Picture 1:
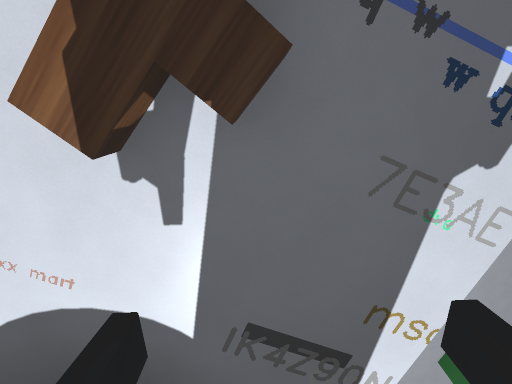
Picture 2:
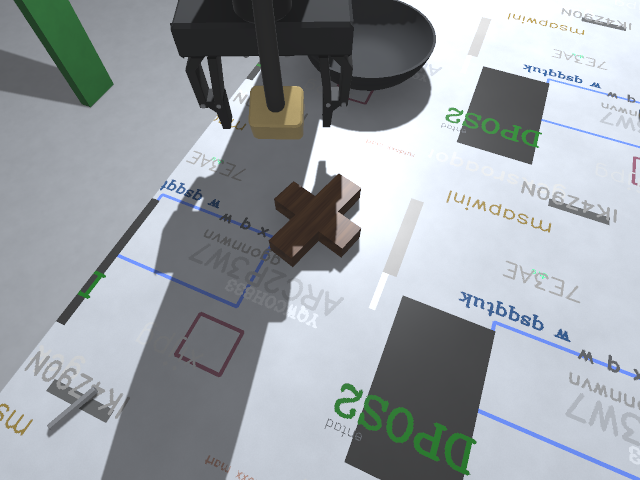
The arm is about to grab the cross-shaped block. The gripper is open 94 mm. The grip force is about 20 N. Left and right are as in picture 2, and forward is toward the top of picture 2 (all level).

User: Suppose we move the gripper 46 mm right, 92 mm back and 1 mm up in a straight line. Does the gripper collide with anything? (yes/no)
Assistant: no
